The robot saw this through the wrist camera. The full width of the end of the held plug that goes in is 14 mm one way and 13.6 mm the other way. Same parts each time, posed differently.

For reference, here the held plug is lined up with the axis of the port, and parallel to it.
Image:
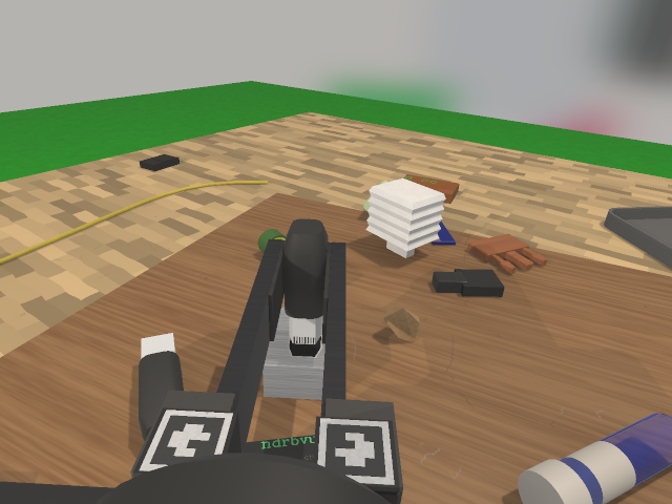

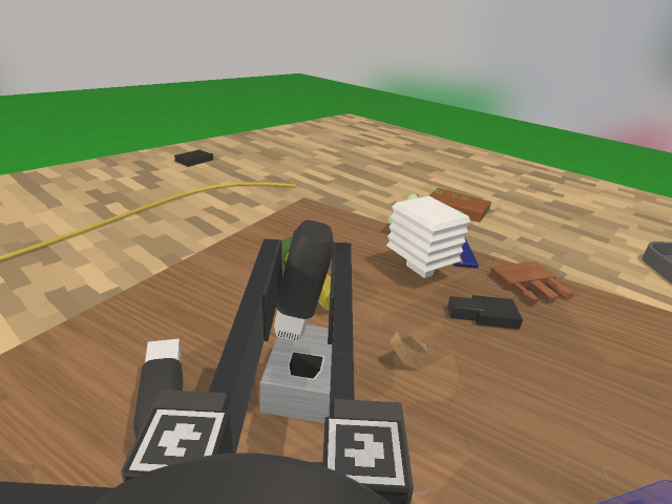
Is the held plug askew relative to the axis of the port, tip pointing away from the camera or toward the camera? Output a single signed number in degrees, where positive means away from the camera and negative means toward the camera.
5

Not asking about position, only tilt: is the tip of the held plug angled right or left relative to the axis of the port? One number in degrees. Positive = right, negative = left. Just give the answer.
-10

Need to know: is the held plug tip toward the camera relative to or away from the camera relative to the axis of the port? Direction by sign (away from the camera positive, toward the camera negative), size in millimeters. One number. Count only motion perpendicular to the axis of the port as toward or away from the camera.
8.4
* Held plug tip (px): (289, 328)
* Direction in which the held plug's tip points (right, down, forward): [-0.24, 0.81, 0.54]

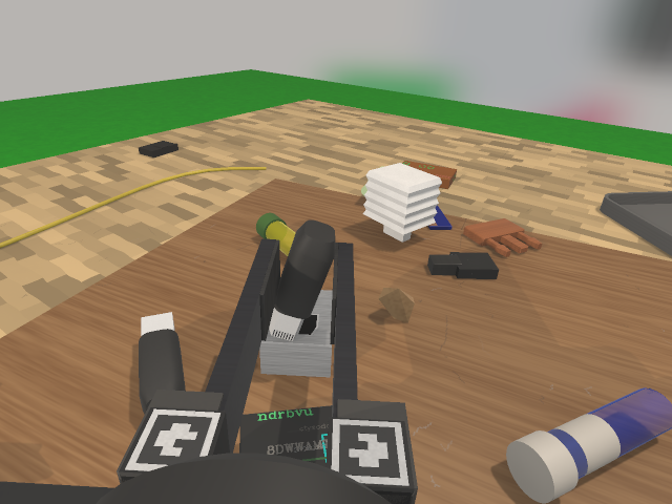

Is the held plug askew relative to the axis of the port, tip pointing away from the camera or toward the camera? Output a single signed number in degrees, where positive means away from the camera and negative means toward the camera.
4

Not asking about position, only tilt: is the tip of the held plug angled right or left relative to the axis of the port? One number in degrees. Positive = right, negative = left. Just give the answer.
-16

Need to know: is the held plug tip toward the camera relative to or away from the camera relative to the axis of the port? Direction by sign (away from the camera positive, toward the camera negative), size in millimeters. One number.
-5.1
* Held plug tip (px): (283, 327)
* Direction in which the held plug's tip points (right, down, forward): [-0.32, 0.80, 0.50]

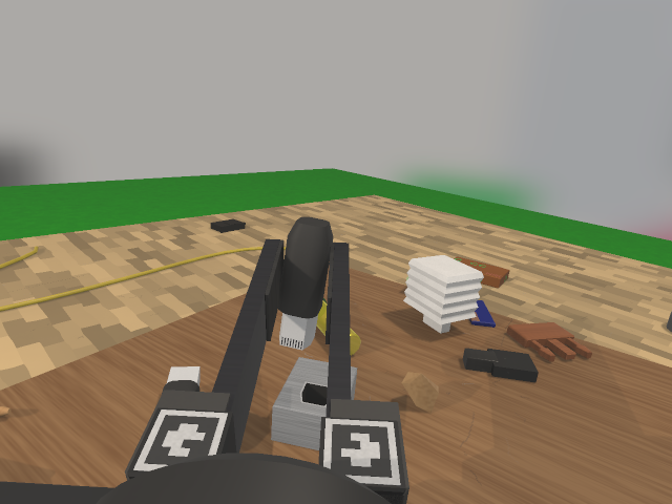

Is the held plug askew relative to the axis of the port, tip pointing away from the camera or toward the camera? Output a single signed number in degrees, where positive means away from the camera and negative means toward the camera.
-2

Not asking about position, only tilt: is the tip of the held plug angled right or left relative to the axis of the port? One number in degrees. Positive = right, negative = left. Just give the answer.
-5

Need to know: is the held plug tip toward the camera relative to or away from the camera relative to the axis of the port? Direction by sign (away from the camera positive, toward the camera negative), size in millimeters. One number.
-6.5
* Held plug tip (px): (295, 340)
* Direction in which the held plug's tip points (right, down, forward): [-0.15, 0.95, 0.27]

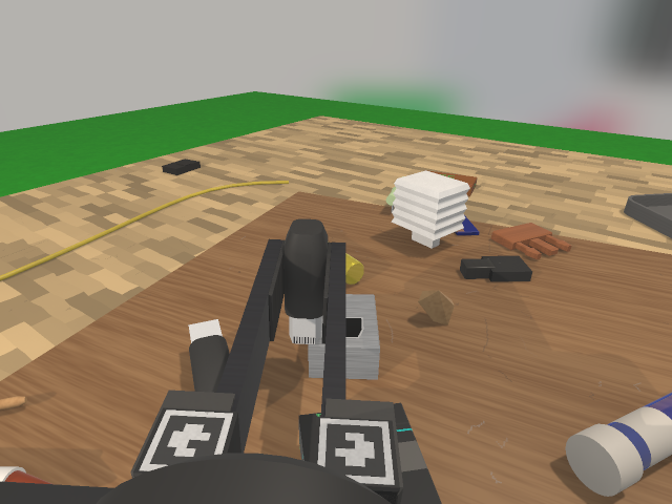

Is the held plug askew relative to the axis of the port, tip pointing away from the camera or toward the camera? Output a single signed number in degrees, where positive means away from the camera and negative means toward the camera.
1

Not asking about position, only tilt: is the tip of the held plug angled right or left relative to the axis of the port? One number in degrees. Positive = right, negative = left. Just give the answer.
-2

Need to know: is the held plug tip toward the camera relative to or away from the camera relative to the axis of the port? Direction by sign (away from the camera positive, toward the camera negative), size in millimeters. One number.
-9.2
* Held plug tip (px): (305, 333)
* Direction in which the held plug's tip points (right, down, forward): [-0.03, 0.88, 0.47]

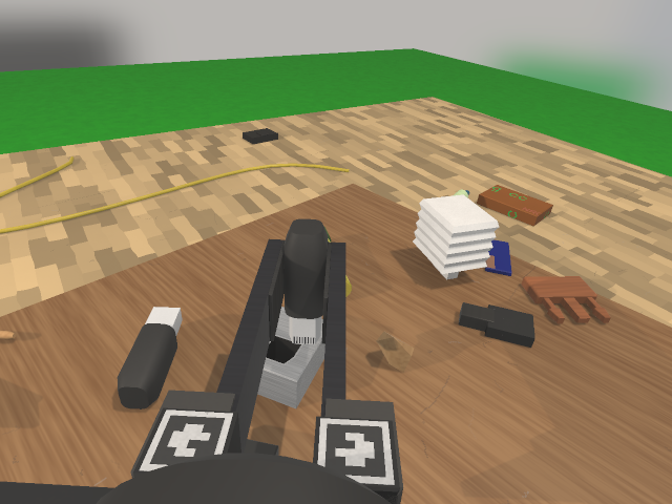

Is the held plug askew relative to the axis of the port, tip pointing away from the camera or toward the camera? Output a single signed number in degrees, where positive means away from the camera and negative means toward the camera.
-5

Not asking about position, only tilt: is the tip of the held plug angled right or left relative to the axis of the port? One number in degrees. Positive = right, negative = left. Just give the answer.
1

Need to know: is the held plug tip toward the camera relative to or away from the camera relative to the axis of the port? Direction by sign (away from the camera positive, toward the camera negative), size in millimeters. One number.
-5.4
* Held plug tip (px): (305, 333)
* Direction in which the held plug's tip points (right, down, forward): [-0.03, 0.88, 0.47]

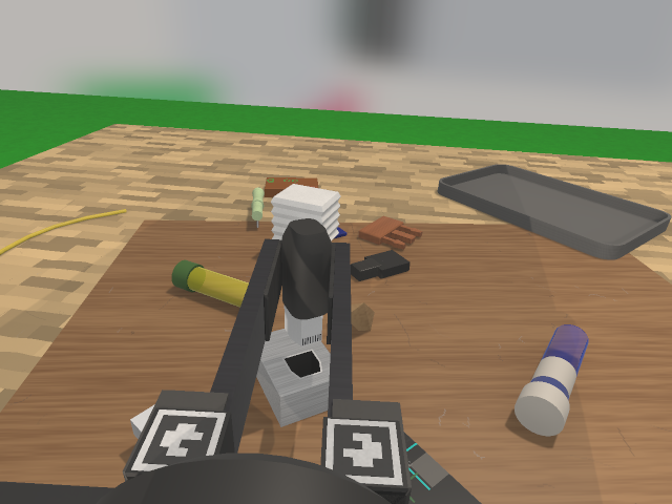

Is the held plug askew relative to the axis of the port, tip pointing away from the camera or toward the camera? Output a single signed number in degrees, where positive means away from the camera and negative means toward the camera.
0

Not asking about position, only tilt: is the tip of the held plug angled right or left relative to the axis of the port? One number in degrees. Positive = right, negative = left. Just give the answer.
0

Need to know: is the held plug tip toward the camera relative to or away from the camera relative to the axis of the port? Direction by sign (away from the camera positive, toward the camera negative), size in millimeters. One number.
0.0
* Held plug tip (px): (304, 334)
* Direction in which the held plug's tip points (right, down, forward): [-0.04, 0.88, 0.46]

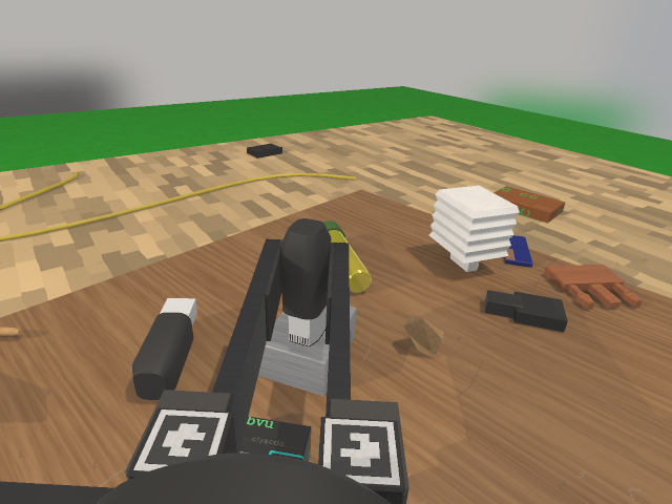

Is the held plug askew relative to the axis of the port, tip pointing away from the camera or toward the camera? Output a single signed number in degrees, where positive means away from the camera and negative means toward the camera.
0

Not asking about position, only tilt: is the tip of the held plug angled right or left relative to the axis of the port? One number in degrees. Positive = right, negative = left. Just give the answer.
0

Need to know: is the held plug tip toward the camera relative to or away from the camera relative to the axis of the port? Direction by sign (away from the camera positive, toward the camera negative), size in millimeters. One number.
0.1
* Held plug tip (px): (305, 334)
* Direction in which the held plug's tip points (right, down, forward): [-0.03, 0.88, 0.47]
